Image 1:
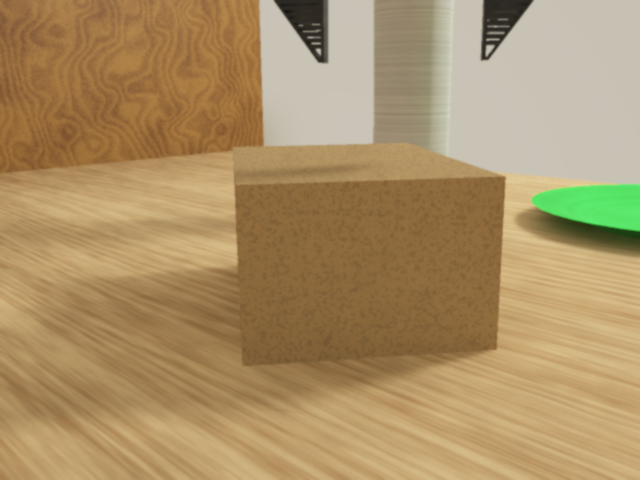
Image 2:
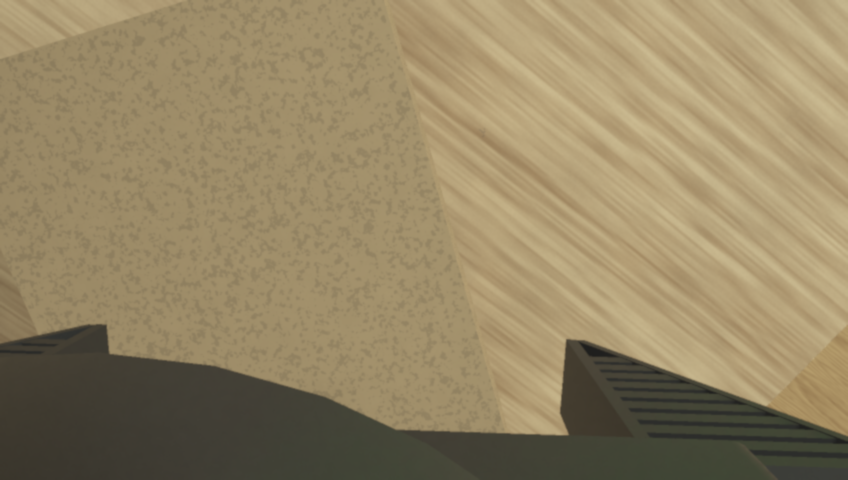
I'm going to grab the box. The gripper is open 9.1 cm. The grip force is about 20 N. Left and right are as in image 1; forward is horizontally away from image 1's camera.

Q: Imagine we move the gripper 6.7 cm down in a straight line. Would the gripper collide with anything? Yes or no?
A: Yes
